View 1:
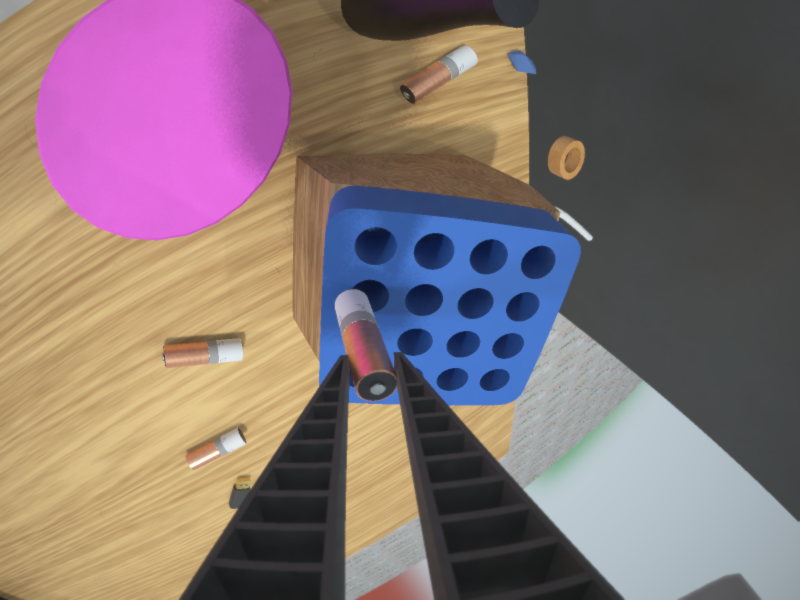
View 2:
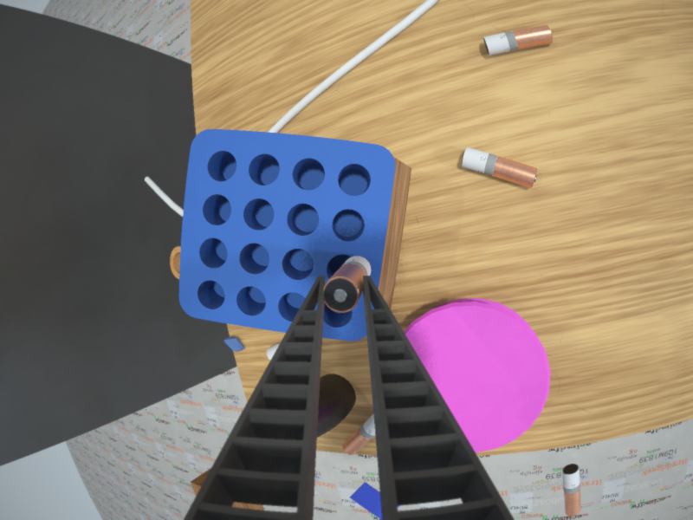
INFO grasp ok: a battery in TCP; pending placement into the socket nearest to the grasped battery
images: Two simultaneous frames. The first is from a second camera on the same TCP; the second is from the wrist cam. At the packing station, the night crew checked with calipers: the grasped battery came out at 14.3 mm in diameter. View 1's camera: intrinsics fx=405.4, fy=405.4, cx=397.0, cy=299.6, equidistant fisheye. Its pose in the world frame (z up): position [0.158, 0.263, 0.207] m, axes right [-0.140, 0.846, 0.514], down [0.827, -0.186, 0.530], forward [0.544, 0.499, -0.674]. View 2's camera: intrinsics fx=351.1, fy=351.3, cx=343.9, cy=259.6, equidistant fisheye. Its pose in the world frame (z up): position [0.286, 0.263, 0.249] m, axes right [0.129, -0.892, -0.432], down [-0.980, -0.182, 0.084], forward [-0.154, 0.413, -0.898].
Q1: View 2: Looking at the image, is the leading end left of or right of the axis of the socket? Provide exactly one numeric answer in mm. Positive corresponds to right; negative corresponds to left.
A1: +7.7
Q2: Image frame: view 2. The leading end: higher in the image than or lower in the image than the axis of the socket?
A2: higher
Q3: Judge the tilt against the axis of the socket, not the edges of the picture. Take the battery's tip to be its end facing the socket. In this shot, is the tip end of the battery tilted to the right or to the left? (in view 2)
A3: It's tilted to the right.
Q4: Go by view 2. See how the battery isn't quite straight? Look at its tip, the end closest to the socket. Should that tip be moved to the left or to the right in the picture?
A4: Left
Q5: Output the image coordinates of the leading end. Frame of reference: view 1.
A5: (351, 303)
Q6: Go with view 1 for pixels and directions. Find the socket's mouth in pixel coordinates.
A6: (369, 296)
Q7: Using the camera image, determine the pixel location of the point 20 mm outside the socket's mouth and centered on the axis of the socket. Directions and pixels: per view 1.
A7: (371, 325)
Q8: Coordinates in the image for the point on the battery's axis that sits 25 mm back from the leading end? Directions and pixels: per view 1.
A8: (362, 340)
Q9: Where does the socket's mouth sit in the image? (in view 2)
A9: (342, 270)
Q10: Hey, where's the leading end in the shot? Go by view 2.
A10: (357, 269)
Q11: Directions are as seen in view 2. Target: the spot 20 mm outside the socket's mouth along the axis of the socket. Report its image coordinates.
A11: (342, 278)
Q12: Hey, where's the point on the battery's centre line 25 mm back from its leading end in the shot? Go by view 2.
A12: (350, 280)
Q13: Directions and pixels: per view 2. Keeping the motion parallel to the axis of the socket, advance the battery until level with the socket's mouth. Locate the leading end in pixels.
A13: (357, 268)
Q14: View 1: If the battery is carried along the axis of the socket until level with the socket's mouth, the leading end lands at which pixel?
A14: (351, 299)
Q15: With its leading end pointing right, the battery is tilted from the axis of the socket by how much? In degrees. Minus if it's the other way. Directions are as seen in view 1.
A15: -10
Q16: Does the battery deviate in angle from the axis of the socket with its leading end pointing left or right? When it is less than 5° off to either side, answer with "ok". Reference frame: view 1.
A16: left
